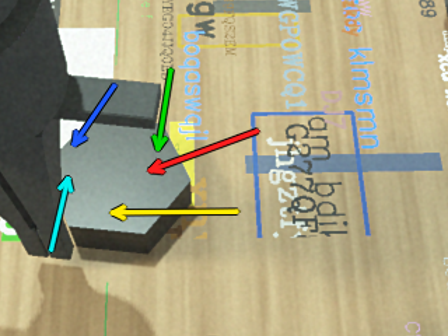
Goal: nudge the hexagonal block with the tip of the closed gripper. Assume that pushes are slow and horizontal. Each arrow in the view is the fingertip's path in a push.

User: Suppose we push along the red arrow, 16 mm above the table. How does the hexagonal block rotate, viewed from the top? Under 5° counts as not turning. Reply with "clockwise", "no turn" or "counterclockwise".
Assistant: no turn

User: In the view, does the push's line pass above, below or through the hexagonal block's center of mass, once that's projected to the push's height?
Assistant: Through it
